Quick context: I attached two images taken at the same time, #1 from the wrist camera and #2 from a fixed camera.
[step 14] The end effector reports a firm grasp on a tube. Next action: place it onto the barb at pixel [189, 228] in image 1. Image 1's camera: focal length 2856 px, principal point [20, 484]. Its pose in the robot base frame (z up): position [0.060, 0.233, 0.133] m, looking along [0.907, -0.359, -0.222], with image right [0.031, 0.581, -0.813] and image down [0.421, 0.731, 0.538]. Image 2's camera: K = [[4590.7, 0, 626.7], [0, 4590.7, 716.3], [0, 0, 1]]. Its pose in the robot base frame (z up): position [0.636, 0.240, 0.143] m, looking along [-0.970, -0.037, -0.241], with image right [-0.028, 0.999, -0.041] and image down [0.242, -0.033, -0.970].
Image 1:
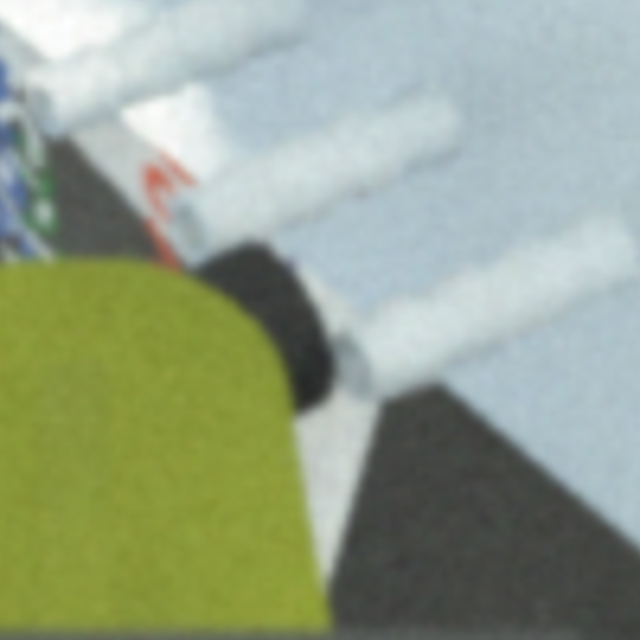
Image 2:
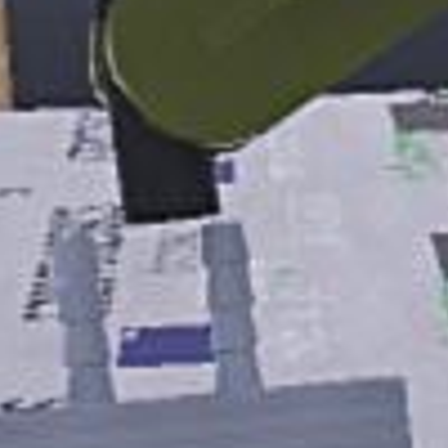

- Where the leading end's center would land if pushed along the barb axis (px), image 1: [297, 316]
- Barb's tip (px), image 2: [74, 235]

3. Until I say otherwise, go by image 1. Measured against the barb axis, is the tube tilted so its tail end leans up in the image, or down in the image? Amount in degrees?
2.0° down
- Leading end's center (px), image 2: [173, 220]
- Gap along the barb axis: 0.6 mm

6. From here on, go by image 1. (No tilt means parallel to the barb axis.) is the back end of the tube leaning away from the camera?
yes

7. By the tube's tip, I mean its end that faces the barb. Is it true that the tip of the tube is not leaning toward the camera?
No
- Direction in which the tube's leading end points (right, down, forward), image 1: [0.86, -0.43, 0.27]
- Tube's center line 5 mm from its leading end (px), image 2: [166, 169]

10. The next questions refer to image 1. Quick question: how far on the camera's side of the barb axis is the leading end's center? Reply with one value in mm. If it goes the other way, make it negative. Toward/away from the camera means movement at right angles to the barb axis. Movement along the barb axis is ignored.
7.3

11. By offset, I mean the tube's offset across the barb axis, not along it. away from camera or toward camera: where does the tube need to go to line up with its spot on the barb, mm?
away from camera, 7.3 mm
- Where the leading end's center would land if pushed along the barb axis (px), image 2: [173, 227]

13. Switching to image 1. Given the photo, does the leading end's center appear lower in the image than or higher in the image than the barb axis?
Lower
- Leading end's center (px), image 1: [287, 321]
